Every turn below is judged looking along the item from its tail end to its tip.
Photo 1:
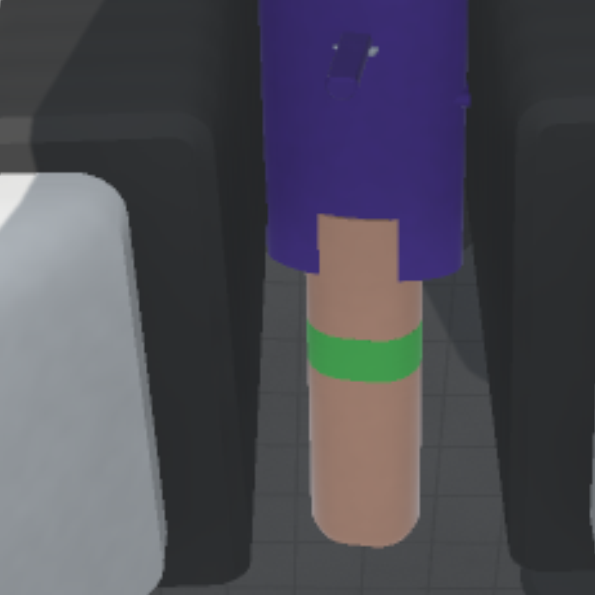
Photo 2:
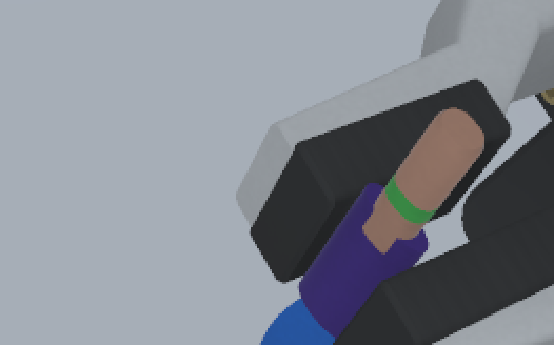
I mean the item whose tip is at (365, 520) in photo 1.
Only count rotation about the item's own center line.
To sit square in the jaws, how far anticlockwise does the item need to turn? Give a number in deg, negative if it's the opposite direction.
9

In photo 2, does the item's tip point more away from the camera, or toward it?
Toward
